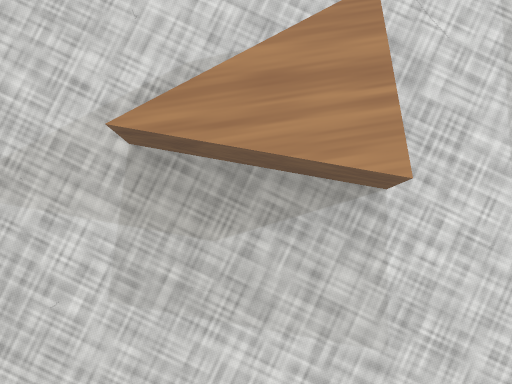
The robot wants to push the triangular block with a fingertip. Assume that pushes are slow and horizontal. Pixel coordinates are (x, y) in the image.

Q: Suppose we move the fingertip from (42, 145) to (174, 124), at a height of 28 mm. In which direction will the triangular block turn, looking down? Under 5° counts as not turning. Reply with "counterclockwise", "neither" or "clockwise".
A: neither
